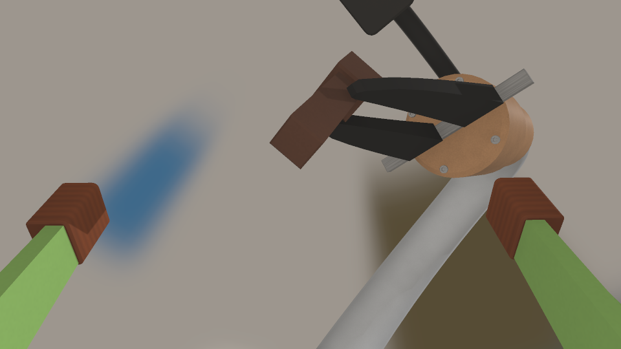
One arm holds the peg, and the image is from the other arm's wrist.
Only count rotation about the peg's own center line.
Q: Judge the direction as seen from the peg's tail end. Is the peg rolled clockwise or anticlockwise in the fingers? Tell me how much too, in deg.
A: 11° clockwise
